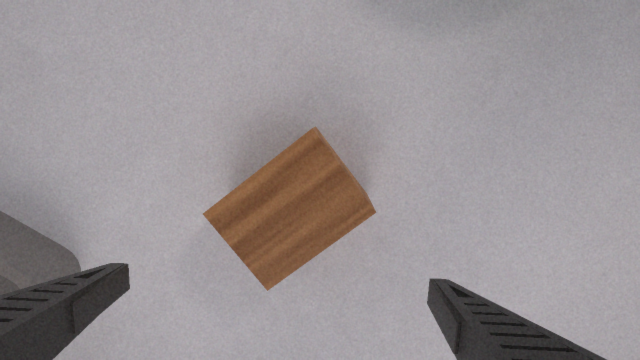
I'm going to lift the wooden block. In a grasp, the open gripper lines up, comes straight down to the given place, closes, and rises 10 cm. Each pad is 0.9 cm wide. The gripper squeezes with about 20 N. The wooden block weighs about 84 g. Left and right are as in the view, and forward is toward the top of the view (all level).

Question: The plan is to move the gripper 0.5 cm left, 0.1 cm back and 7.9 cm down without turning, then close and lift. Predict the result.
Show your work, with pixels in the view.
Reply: Open fingertips: [201, 213] and [378, 221]
Their height above the table: 1.5 cm
Way in: clear.
The fingers overlap it by 2.7 cm from their tips.
They meet a corner or a slope.
That's too steep for friction to hold.
Answer: It slips out as the fingers close.
